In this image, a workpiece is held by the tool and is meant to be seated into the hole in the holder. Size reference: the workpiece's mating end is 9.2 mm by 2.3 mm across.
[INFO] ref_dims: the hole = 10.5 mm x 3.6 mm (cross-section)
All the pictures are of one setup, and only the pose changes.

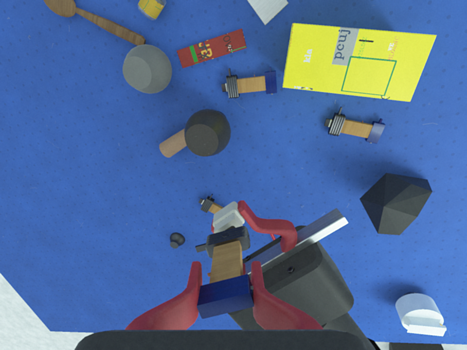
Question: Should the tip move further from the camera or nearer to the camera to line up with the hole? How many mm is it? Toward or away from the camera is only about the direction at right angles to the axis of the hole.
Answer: 0 mm
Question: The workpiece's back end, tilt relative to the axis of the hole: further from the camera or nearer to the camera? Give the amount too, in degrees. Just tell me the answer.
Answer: 2.4° nearer
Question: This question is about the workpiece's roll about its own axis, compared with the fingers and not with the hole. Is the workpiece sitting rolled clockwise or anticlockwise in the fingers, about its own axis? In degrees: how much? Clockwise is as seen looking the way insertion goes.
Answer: 16.8° anticlockwise
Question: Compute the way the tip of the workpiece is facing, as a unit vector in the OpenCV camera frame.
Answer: [0.00, -0.30, 0.95]
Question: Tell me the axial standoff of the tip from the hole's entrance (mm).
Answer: 0

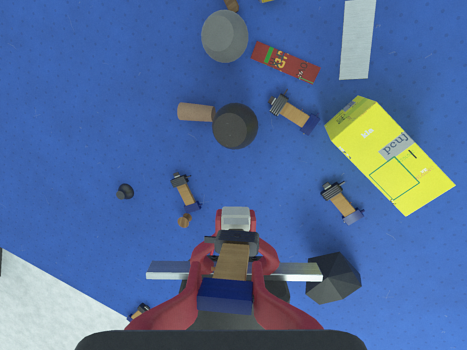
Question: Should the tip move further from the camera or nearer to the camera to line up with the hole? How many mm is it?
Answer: 1 mm further
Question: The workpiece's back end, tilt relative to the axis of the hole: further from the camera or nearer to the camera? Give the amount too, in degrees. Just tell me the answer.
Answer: 3.0° nearer
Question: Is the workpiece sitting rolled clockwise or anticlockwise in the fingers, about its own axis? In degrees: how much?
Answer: 0.2° clockwise
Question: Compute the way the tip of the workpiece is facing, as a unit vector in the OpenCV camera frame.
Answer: [0.13, -0.29, 0.95]
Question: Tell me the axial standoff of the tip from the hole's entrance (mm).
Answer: 2

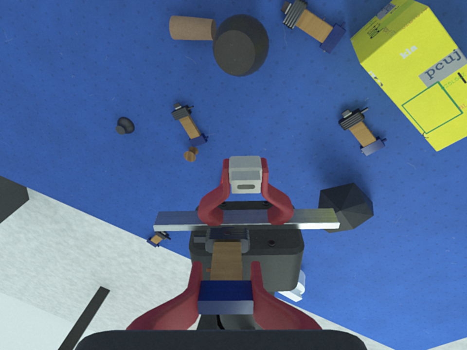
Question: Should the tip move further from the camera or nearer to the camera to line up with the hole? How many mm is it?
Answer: 32 mm nearer
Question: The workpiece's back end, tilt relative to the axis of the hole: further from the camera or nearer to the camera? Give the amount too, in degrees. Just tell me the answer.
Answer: 17.5° nearer
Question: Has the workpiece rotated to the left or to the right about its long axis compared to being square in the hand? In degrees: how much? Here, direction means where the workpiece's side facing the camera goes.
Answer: 0.0°
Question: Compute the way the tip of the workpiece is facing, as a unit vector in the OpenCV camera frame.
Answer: [0.00, -0.34, 0.94]
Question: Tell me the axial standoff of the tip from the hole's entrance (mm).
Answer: 3

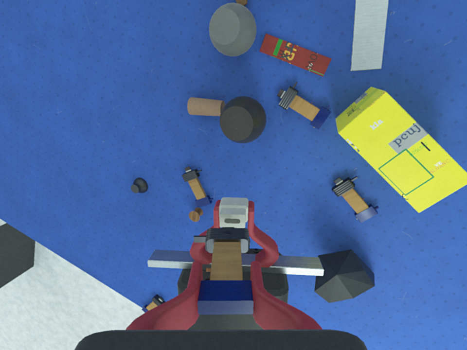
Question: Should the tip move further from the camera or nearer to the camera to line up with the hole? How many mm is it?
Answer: 3 mm nearer
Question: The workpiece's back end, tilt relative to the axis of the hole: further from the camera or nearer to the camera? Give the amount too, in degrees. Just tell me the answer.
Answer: 0.8° nearer
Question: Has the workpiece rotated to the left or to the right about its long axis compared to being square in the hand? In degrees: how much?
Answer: 0.0°
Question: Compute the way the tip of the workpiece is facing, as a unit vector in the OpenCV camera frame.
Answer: [0.00, -0.34, 0.94]
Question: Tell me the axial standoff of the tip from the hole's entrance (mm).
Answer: 4

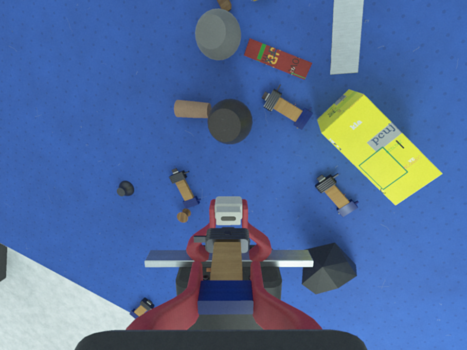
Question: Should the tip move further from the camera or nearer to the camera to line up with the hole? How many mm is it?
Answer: 0 mm
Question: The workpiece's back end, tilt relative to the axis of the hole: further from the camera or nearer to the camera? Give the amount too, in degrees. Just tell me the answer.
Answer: 0.0°
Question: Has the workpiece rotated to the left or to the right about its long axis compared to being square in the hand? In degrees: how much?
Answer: 0.0°
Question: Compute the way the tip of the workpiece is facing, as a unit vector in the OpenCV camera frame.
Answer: [0.00, -0.34, 0.94]
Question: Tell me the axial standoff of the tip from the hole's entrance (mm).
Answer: 13

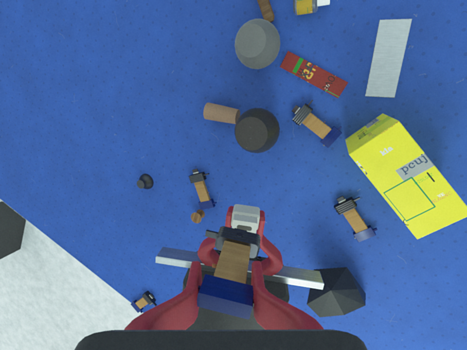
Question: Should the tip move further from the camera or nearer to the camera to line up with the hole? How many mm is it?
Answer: 4 mm further
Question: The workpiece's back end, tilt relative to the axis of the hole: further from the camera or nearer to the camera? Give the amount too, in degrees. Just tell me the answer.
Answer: 0.0°
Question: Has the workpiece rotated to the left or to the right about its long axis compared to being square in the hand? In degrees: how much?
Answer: 10.3° right
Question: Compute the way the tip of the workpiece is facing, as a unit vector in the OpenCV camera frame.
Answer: [0.14, -0.31, 0.94]
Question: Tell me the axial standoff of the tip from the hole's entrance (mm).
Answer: 11

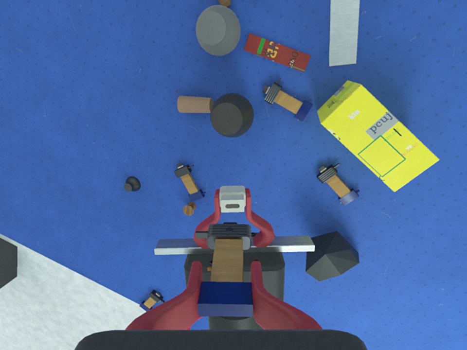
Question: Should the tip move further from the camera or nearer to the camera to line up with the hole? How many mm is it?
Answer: 1 mm further
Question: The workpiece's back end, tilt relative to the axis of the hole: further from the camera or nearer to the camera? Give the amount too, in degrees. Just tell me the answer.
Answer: 4.1° further
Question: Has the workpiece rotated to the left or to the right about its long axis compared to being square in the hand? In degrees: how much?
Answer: 0.1° left
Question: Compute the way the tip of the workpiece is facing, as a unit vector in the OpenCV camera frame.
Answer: [0.02, -0.42, 0.91]
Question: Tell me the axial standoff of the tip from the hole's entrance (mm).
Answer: 25
